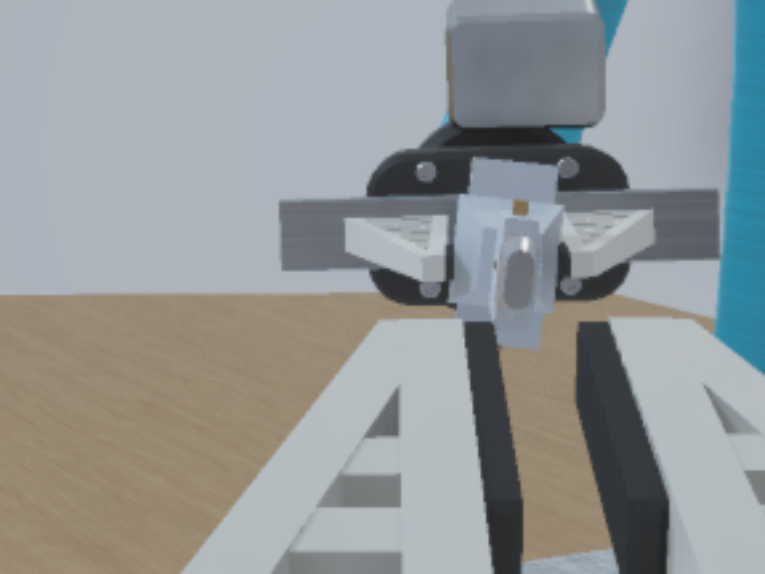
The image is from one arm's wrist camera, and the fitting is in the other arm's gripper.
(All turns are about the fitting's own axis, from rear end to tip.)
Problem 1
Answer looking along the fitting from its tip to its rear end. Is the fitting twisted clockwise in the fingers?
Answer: yes
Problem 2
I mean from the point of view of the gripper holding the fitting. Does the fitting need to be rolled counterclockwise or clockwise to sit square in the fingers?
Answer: clockwise
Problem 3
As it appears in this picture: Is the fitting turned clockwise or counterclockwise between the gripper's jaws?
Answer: clockwise
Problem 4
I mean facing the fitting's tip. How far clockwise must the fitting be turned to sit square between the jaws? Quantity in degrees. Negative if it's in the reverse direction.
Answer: -8
